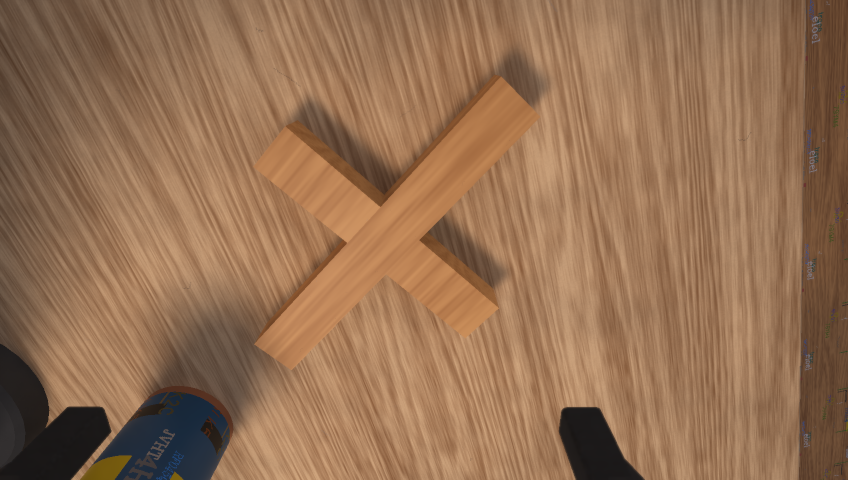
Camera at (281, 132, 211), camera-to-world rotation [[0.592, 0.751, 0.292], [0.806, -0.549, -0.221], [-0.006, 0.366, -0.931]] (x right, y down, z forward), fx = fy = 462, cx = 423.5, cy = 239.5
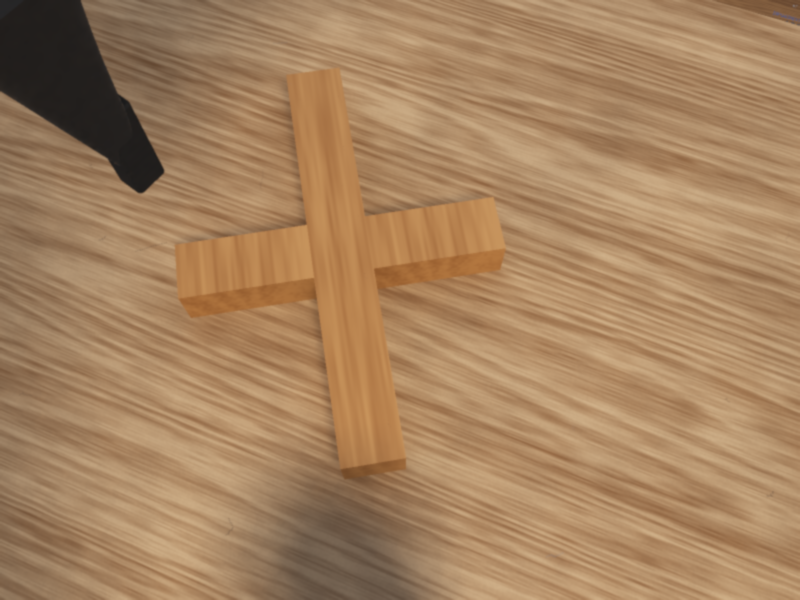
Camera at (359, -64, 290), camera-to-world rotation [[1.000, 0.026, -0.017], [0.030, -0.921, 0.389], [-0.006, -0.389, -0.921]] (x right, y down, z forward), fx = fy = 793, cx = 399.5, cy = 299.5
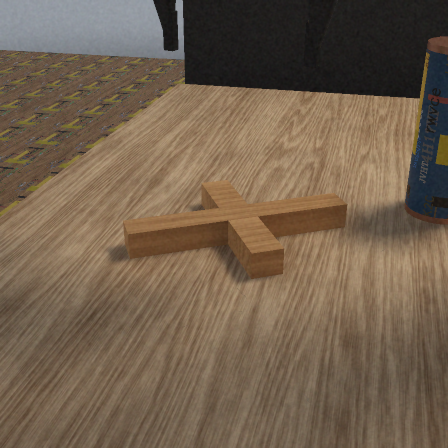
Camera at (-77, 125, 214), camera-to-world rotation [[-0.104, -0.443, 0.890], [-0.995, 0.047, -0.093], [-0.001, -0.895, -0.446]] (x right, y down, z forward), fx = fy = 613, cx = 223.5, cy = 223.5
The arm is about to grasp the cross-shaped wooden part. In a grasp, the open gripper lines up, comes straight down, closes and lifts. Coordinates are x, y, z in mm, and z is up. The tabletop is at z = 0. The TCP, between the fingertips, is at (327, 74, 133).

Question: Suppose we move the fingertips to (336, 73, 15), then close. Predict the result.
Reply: It's held firmly, and lifts cleanly.
